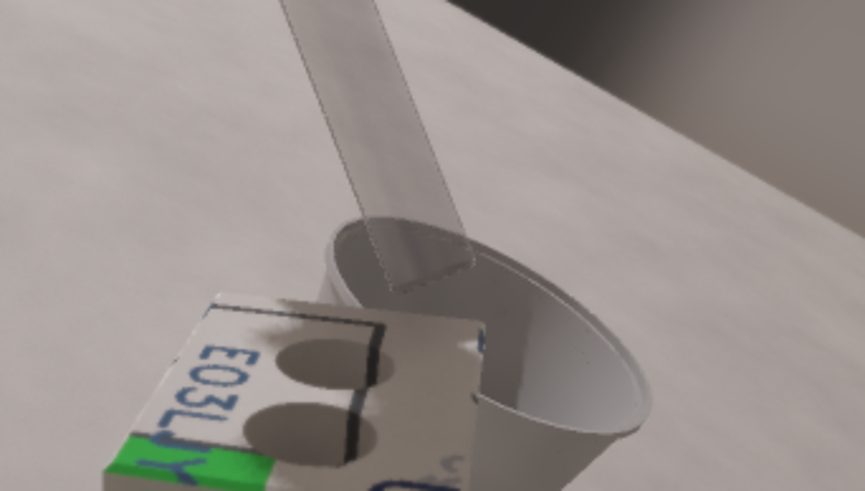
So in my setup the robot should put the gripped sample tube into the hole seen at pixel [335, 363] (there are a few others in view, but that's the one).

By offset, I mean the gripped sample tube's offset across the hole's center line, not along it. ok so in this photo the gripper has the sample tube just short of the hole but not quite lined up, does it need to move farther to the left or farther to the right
farther to the left
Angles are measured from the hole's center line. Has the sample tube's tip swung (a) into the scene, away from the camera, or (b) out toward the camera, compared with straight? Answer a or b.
b
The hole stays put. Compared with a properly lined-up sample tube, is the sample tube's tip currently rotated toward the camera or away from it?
The tip is rotated 23° toward the camera.
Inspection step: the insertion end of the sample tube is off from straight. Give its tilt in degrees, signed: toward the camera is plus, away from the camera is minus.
23°
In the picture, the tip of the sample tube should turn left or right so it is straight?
left
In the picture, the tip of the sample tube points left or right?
right
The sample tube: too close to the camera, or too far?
Too far
